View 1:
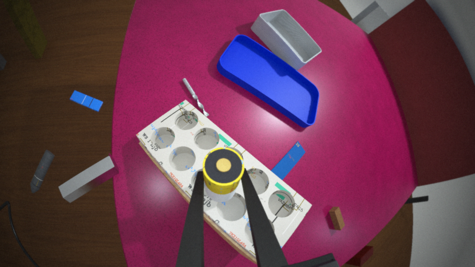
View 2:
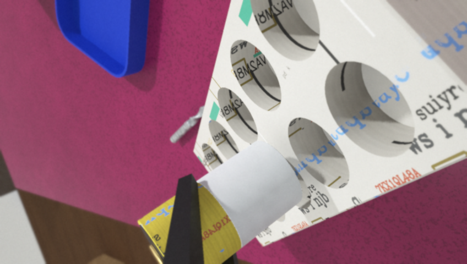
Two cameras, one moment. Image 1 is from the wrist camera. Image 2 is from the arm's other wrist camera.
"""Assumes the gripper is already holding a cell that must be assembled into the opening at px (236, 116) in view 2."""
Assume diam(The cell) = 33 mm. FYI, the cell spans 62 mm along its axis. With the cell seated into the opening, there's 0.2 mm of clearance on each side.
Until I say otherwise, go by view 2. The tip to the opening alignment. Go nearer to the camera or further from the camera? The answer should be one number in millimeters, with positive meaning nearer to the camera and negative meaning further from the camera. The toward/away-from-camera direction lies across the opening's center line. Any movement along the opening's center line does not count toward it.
-24.2
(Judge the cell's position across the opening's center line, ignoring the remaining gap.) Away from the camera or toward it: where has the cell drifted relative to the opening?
Toward it
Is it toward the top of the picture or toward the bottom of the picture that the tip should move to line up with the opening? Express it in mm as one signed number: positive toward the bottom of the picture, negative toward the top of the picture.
-32.7
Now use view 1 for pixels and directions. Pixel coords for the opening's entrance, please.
(229, 159)
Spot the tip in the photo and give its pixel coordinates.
(220, 187)
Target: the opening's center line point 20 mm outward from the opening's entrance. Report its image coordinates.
(231, 151)
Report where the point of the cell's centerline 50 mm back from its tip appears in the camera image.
(222, 170)
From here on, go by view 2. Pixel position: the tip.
(276, 171)
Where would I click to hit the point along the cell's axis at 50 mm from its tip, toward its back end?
(183, 239)
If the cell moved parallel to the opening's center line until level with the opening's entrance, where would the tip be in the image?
(291, 160)
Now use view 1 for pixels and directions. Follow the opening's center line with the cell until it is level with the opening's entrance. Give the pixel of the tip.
(220, 189)
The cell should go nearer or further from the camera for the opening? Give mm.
Further, 40.4 mm.
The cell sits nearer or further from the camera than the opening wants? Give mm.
Nearer, 40.4 mm.
